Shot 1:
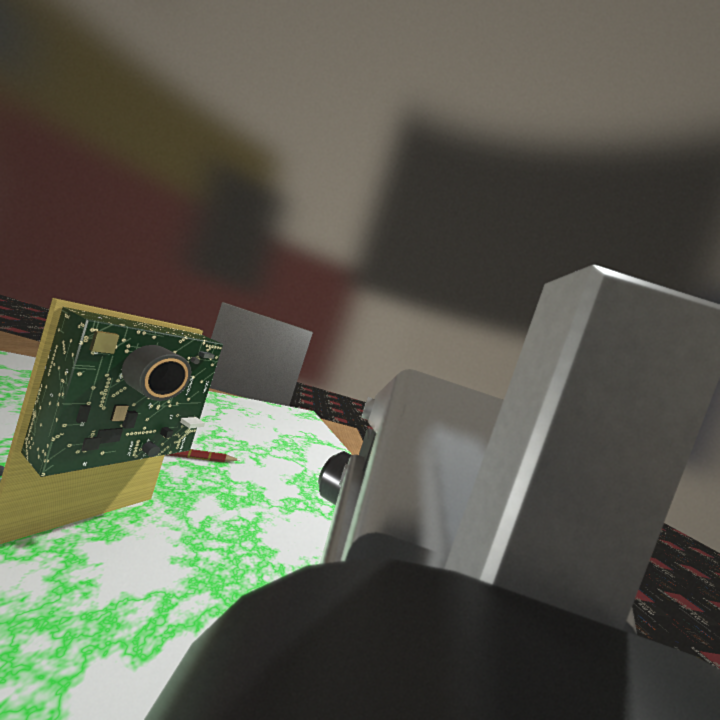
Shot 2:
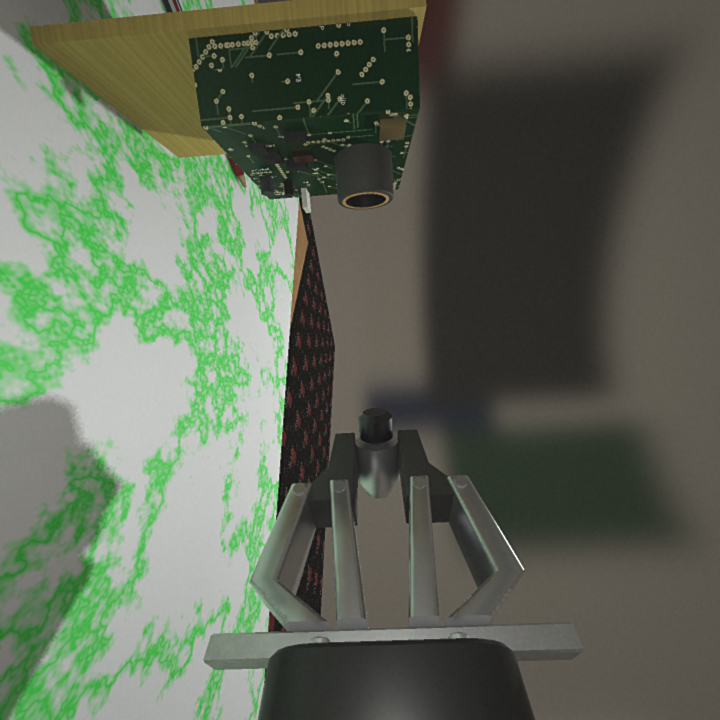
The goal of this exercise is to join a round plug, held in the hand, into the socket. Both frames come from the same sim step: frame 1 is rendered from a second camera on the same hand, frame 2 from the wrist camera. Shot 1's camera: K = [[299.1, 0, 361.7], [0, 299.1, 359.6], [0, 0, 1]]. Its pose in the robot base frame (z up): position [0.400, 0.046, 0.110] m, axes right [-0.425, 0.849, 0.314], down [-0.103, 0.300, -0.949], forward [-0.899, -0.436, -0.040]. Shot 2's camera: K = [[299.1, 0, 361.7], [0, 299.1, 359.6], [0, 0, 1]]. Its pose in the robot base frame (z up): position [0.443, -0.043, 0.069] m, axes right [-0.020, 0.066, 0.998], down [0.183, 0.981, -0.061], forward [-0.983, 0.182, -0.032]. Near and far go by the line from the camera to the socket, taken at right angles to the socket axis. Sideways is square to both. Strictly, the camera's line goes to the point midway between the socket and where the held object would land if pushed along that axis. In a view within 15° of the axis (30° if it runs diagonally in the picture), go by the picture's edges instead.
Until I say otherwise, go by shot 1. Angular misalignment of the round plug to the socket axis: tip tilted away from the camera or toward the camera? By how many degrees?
0 deg
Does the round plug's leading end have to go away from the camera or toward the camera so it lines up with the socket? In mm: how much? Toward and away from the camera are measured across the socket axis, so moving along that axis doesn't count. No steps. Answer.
3.5 mm toward
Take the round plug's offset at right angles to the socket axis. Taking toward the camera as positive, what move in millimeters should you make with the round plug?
3.5 mm
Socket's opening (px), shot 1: (167, 378)
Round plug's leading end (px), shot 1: (328, 470)
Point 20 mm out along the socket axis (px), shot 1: (194, 393)
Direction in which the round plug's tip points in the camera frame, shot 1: [-0.85, -0.30, 0.44]
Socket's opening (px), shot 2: (365, 201)
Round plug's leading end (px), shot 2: (374, 411)
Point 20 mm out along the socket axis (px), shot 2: (368, 254)
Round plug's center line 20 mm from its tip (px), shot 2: (377, 452)
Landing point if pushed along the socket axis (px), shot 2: (362, 204)
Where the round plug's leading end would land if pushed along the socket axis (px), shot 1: (173, 381)
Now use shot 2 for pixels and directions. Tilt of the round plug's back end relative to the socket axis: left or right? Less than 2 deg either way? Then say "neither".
neither
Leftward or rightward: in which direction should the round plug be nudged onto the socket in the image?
Rightward
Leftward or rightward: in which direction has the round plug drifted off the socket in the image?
Leftward
